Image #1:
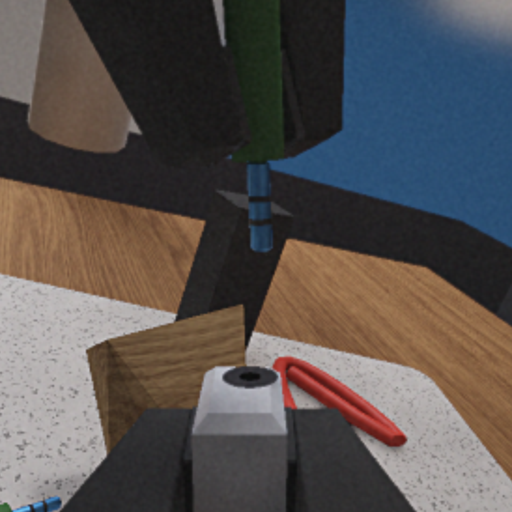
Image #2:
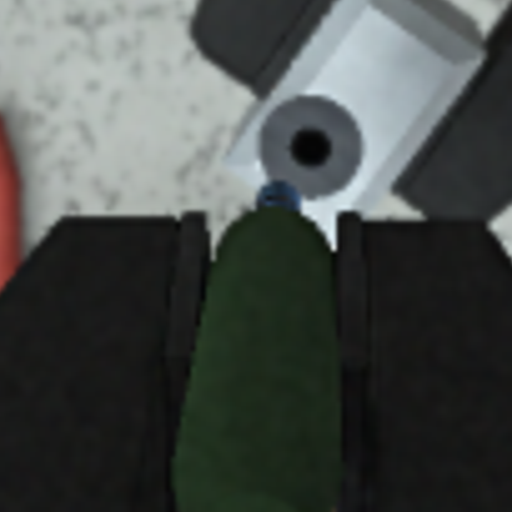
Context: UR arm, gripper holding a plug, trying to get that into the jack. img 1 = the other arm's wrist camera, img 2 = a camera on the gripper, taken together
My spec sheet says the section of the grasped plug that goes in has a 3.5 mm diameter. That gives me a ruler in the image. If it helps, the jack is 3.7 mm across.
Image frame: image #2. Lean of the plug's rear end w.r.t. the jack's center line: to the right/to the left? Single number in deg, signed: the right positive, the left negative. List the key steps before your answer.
Tip at [278, 201]
30 mm back along its center line: [265, 366]
If it were straight, that would be at [234, 366]
The difference has a component of 30.7 px to the right
At about 18.13 px/mm, that's 30.7 / 18.13 = 1.7 mm
Its rear end leans asin(1.7 / 30) = 3° that way, so its tip points to the left
Final answer: 3
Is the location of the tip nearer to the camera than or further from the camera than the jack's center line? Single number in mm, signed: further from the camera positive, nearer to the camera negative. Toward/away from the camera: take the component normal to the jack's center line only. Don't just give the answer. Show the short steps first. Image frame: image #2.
Image #2: tip at [278, 201], jack at [310, 147]
Image #1: tip at [262, 250], jack at [250, 376]
Let g be the gap along the axis, d the offset away from image #2's camera, and s the offset to the right in image #2
s ≈ -1.5 mm
In image #2 it looks 4.4 mm out along the axis: 0.27 g + 0.96 d + 0.02 s = 4.4
In image #1 it looks 19.8 mm out along the axis: 0.92 g + 0.36 d - 0.14 s = 19.8
Solving: g = 21.9 mm, d = -1.5 mm
Final answer: -1.5
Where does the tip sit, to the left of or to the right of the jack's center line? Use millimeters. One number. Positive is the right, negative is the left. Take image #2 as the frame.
-1.5
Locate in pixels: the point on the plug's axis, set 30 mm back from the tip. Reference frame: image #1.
[252, 48]
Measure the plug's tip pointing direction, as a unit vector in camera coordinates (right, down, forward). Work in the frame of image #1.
[0.05, 0.97, 0.25]
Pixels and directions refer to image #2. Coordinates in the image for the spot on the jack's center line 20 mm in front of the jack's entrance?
[294, 217]
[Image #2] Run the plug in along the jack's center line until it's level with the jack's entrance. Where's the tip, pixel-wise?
[298, 127]
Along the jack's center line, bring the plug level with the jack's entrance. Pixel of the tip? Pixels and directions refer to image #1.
[261, 378]
